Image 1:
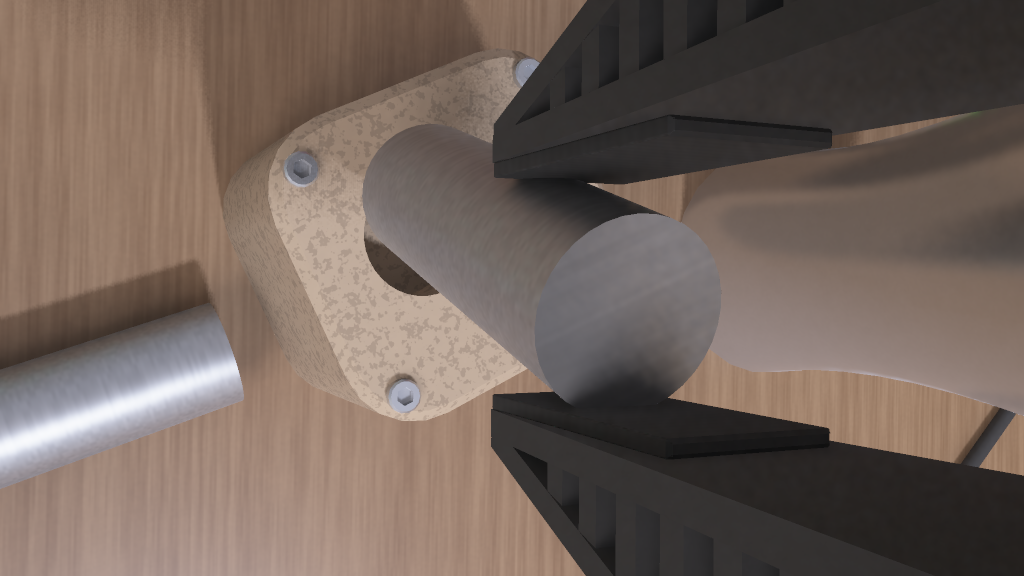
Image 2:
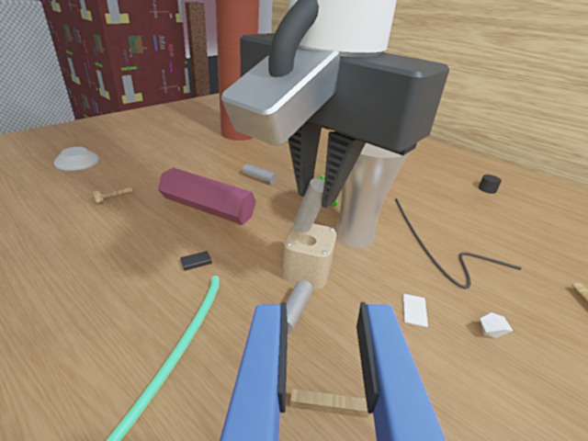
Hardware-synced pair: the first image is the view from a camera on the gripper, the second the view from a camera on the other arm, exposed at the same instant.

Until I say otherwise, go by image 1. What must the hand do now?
Swing the gripped piece's rear end 15.7 deg toward the top of the picture and 3.4 deg away from the viewer, pivoting on its leading end. Shift the gripped piece 5 mm toward the bottom of the picture and 4 mm away from the viewer. Then guide it straight in.
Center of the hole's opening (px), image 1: x=422, y=235
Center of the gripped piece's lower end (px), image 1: x=429, y=192
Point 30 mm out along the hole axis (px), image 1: x=516, y=223
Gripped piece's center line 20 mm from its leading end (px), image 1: x=494, y=233
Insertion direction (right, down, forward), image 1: [-0.41, 0.00, 0.91]
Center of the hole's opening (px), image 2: x=307, y=240
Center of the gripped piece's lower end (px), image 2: x=302, y=225
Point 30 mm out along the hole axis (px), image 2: x=310, y=212
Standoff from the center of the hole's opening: 17 mm
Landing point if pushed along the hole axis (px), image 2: x=300, y=240
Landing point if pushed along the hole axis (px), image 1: x=385, y=203

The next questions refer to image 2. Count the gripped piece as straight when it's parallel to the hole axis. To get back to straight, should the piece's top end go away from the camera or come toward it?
Away
